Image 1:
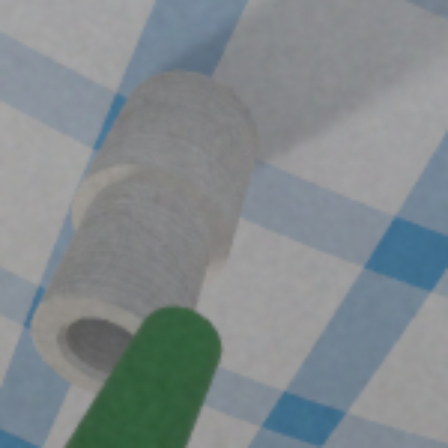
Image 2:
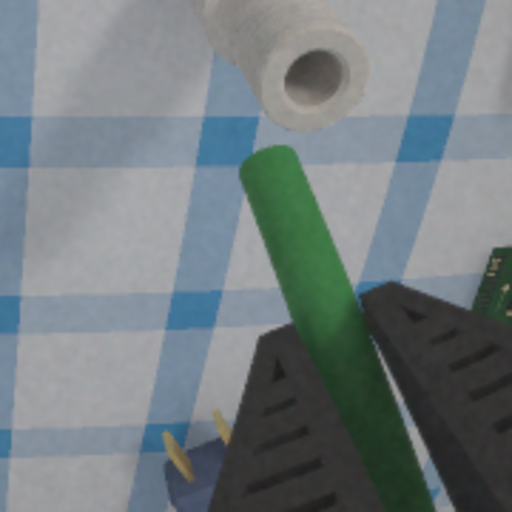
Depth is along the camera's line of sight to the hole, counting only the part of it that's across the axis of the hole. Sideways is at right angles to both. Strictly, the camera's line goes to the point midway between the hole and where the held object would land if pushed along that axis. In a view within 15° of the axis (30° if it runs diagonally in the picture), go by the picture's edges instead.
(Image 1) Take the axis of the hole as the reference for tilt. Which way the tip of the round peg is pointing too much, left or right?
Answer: It points too much to the right.
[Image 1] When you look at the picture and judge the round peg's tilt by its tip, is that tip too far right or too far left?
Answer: The tip is too far right.
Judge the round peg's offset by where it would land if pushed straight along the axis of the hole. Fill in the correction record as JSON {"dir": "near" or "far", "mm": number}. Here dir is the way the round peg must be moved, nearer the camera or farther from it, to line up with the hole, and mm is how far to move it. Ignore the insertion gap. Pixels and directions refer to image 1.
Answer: {"dir": "far", "mm": 9.4}
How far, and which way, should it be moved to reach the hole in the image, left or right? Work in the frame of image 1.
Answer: 6.7 mm left
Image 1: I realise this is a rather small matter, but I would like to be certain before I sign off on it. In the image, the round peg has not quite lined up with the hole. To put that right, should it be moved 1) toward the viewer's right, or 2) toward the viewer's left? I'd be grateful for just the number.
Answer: 2
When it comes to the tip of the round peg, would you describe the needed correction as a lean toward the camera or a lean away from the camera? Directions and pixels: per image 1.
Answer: Toward
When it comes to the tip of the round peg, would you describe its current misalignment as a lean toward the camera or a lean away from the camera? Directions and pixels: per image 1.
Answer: Away
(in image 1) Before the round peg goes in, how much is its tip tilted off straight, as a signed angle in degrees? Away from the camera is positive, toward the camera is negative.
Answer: +19°
